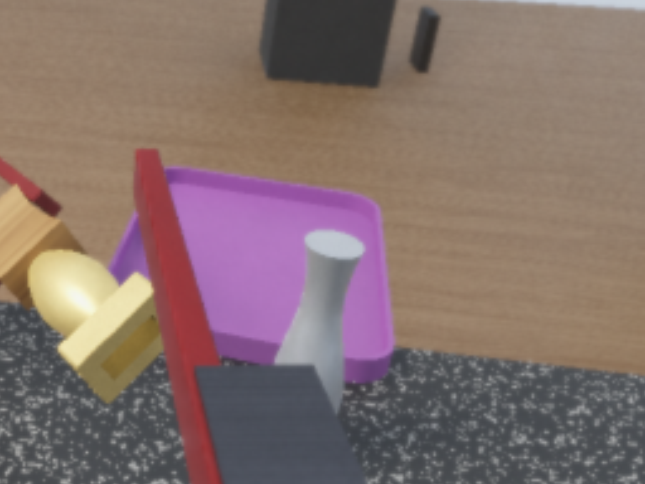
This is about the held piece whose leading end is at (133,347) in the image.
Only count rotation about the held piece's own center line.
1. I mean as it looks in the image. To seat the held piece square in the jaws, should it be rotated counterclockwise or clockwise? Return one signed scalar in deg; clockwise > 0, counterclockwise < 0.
-10
